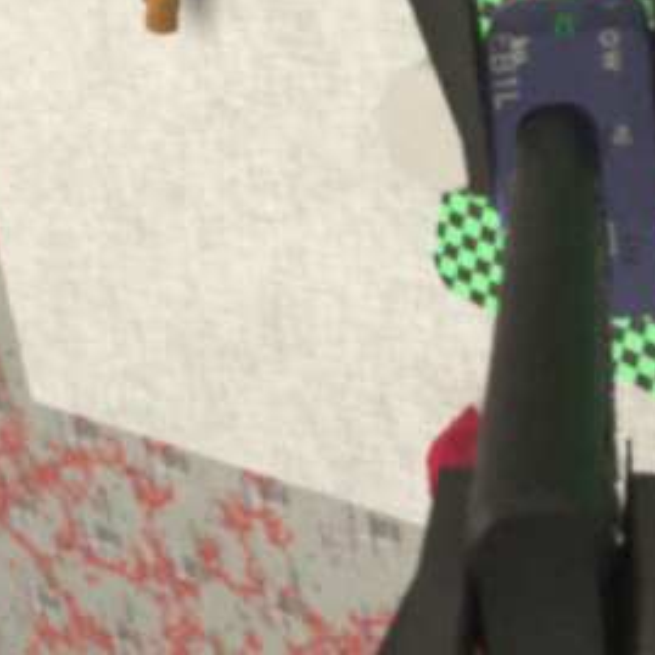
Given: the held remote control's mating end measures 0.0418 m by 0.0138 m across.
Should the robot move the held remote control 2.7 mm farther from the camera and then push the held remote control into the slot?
Yes. It's already straight, so go ahead.

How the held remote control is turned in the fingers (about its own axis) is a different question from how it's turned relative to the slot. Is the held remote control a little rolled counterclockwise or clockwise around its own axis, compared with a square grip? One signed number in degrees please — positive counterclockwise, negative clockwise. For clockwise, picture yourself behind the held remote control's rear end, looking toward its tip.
+7

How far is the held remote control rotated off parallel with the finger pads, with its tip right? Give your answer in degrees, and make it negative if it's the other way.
0
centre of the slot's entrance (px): (564, 209)
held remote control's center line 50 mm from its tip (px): (559, 345)
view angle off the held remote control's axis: 23°
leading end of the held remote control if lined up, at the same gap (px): (563, 227)
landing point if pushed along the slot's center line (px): (564, 196)
